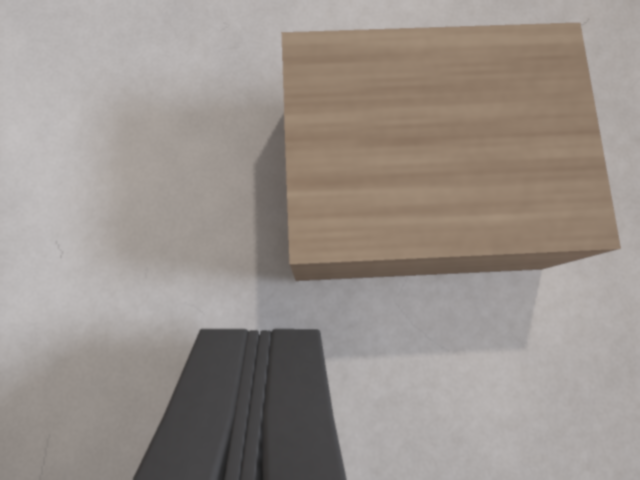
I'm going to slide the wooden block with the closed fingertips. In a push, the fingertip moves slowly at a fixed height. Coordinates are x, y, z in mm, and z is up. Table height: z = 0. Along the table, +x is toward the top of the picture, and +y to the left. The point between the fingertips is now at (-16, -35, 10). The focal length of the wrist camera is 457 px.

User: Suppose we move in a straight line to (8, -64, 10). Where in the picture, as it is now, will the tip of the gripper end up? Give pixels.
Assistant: (401, 253)

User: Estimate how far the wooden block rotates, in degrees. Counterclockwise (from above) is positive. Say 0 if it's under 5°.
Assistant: 0
